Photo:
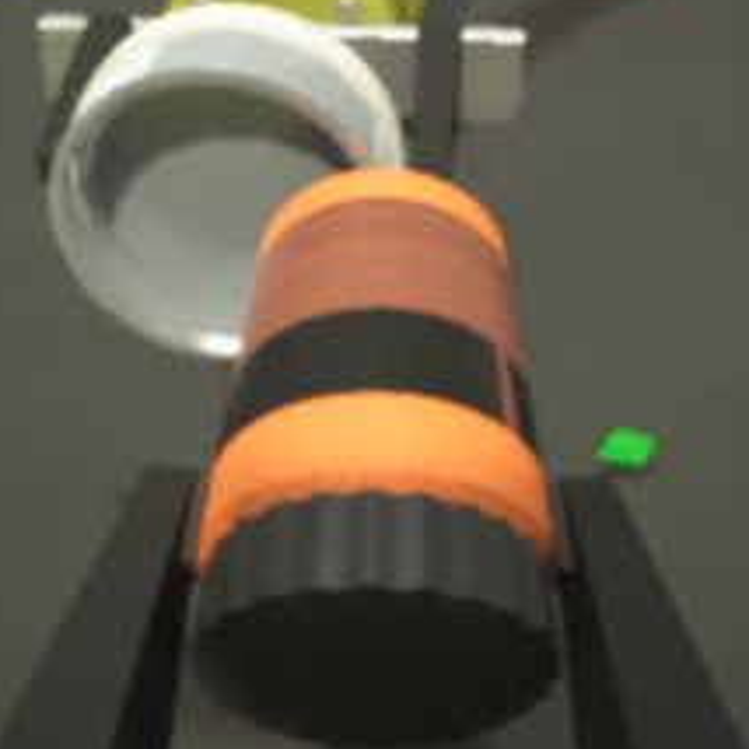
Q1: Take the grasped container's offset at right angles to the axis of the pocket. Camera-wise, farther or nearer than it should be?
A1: Farther
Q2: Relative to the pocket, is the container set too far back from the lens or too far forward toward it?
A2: Too far back from the lens, 2.6 mm.
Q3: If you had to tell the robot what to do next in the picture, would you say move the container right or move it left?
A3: I'd say move it left.
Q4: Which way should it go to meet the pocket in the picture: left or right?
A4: Left
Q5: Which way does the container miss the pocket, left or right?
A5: right
